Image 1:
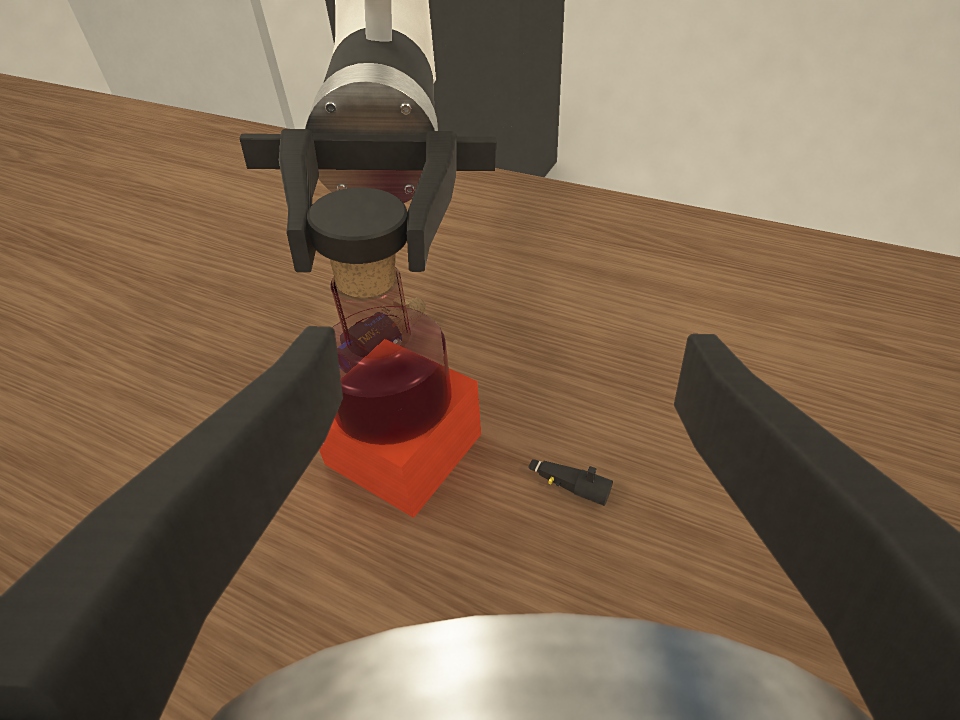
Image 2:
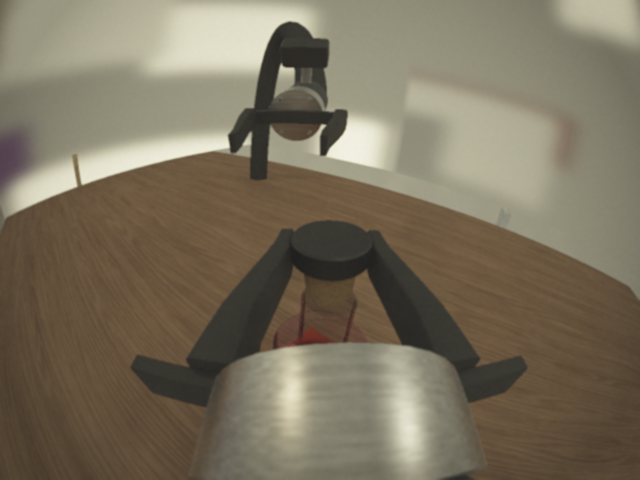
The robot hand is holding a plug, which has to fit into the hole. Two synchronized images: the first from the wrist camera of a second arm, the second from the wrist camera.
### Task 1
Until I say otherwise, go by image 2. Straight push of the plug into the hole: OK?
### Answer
Not yet. Swing the plug's top 5° to the right, pivoting on its bottom. Shift the plug 0.0010 m to the right and 0.0029 m toward the viewer. Then push it straight in.
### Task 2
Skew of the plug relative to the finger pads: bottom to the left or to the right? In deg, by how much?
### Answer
0°
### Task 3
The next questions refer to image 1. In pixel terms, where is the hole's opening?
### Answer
(365, 279)
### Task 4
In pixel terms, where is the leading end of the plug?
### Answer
(365, 279)
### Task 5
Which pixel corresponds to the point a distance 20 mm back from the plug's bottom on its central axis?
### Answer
(360, 238)
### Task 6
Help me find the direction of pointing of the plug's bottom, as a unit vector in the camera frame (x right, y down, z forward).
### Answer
[-0.05, 0.72, 0.70]
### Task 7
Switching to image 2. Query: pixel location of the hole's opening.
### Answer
(329, 297)
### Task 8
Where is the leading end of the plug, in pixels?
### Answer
(329, 290)
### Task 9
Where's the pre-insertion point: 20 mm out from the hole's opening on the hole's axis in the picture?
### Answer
(335, 266)
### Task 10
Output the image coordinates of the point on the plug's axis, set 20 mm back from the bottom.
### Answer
(330, 259)
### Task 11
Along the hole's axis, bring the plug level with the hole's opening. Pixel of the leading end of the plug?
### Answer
(328, 293)
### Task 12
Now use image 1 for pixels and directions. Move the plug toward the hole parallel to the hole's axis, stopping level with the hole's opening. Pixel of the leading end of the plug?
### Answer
(366, 284)
